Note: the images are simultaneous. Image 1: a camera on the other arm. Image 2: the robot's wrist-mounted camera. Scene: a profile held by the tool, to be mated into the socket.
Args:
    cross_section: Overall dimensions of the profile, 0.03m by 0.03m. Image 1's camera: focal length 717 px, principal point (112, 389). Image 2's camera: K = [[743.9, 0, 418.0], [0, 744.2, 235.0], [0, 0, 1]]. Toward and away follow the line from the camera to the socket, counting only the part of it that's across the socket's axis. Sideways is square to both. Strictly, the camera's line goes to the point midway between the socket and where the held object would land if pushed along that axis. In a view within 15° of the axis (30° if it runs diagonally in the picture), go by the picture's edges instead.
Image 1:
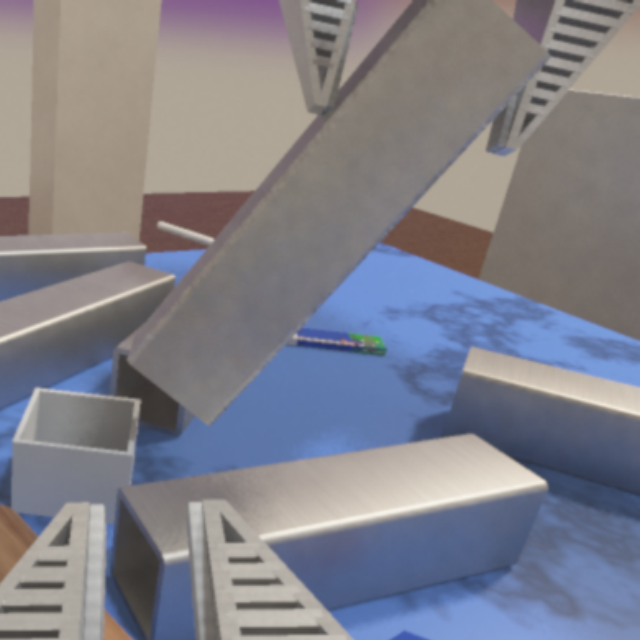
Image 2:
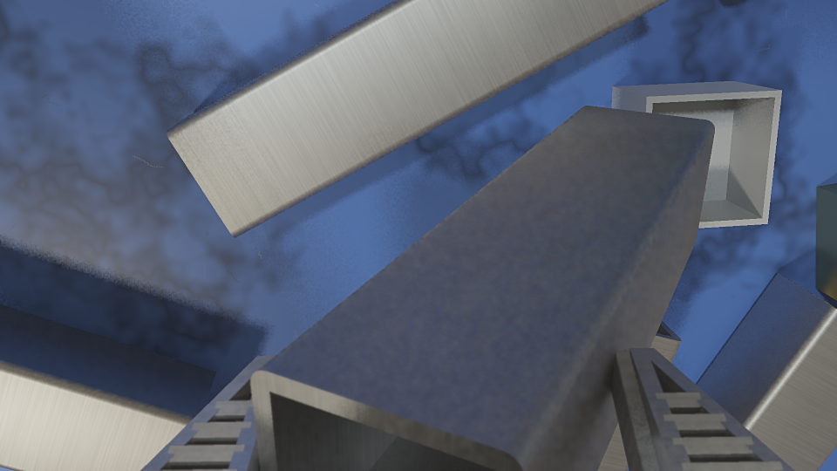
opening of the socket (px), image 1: (80, 419)
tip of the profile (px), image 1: (170, 378)
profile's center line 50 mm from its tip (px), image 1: (287, 244)
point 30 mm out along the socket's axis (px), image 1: (86, 329)
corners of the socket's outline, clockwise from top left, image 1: (39, 390), (134, 401), (127, 451), (19, 439)
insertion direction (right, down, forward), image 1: [-0.07, 0.89, 0.45]
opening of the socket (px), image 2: (709, 162)
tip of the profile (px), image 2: (637, 176)
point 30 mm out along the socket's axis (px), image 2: (772, 189)
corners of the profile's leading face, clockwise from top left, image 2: (579, 104), (716, 120), (695, 248), (568, 223)
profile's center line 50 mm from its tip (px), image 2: (573, 263)
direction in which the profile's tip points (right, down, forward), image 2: [0.46, -0.37, 0.81]
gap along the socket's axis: 0.0183 m
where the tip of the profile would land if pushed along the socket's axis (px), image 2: (610, 160)
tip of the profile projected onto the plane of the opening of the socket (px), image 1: (164, 431)
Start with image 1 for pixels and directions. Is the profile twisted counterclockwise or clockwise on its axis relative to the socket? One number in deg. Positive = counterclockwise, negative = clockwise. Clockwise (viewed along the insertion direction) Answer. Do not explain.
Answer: -3.5
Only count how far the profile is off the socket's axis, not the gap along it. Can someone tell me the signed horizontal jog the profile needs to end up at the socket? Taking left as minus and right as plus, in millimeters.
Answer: -26.0 mm
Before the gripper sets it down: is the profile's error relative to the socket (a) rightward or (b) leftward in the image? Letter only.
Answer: a
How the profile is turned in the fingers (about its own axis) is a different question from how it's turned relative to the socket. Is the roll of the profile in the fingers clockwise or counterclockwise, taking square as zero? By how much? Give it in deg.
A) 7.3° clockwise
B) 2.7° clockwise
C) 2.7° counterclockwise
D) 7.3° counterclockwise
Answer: B
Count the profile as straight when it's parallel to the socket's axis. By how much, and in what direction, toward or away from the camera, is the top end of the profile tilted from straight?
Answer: 5.2° away from the camera
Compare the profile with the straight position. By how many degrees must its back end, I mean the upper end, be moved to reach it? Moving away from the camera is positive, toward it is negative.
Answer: -5.2°
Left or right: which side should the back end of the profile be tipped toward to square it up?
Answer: Left
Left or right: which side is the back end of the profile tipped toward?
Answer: Right
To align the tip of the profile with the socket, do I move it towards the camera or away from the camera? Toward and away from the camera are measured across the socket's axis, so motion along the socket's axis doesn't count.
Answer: away
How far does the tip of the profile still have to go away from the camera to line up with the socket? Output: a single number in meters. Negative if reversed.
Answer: +0.0029
